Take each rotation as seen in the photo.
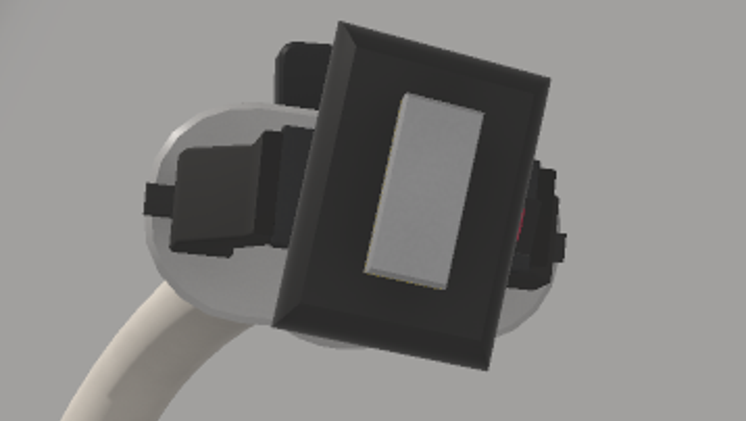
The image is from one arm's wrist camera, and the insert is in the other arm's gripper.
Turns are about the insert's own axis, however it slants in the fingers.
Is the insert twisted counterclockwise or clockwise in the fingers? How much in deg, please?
Clockwise, 6°

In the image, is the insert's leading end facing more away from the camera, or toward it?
Toward

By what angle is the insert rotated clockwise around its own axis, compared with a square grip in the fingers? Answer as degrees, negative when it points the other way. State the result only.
6
